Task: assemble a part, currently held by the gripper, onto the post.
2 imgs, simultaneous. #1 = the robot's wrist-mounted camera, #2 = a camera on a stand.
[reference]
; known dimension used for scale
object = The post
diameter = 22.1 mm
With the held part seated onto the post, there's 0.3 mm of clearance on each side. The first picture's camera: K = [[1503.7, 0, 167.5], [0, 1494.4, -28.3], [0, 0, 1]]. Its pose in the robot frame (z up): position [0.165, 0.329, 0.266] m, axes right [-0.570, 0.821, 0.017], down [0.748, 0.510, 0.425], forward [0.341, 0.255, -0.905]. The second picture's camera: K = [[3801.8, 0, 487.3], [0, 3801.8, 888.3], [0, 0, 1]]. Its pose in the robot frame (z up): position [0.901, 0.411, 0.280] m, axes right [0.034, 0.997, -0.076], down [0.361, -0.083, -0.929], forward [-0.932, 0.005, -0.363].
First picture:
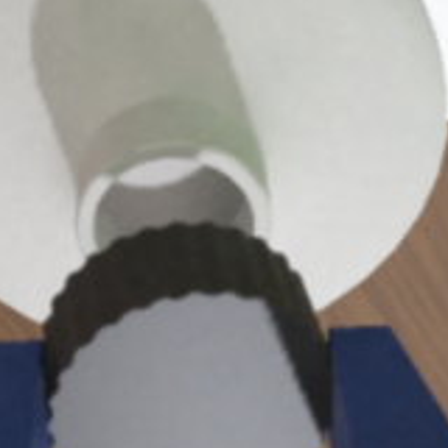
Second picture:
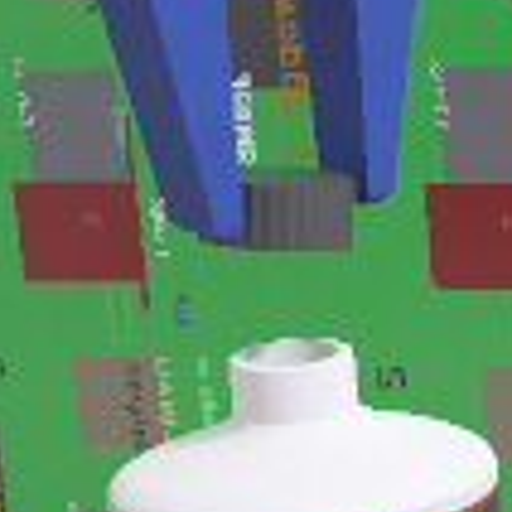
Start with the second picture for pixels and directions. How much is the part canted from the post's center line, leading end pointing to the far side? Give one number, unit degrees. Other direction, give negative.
-3

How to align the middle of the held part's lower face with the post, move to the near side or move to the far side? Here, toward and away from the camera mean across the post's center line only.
Near side

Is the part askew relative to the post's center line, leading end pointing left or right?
Left

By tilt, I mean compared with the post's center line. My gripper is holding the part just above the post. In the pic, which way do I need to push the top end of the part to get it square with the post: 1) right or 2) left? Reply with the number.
2
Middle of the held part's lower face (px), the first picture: (178, 334)
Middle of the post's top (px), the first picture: (173, 227)
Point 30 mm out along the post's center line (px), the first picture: (180, 413)
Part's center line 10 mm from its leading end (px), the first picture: (193, 403)
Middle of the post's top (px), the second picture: (290, 353)
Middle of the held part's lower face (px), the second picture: (275, 240)
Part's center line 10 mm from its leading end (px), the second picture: (276, 182)
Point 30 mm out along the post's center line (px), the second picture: (274, 183)
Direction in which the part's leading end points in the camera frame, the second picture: [-0.03, 0.95, 0.30]
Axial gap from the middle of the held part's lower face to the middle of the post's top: 20.0 mm
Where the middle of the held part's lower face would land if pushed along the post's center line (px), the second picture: (286, 352)
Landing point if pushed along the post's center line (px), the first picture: (173, 218)
